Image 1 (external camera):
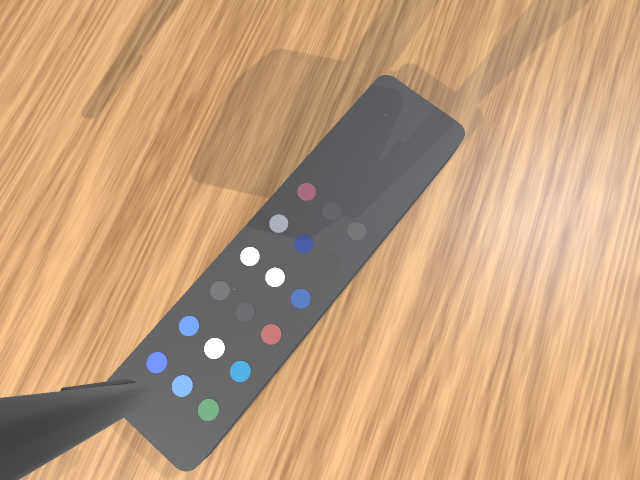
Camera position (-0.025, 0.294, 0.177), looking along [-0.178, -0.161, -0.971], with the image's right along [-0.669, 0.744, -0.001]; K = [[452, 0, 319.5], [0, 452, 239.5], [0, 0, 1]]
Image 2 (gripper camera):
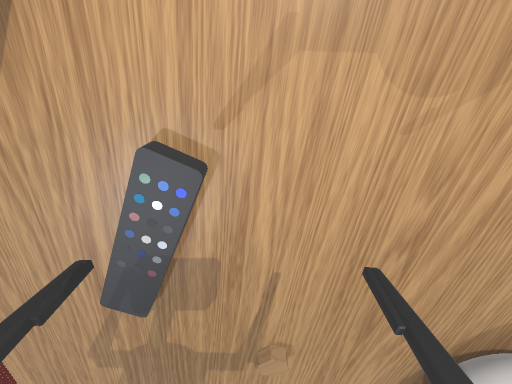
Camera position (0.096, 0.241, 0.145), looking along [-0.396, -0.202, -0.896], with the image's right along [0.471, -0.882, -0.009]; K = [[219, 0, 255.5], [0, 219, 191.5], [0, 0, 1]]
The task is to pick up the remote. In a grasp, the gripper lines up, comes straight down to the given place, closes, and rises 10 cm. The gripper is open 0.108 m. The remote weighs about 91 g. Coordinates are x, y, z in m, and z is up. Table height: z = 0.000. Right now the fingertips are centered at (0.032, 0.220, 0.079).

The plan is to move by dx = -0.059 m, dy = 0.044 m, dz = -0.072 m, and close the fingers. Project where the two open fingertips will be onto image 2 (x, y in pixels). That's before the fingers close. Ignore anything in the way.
(83, 223) and (225, 227)

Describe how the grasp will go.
It's held firmly, and lifts cleanly.

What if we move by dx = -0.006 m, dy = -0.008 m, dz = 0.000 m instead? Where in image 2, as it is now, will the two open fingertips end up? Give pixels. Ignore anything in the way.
(112, 278) and (368, 285)

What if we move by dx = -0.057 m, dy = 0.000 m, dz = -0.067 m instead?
(138, 247) and (277, 251)
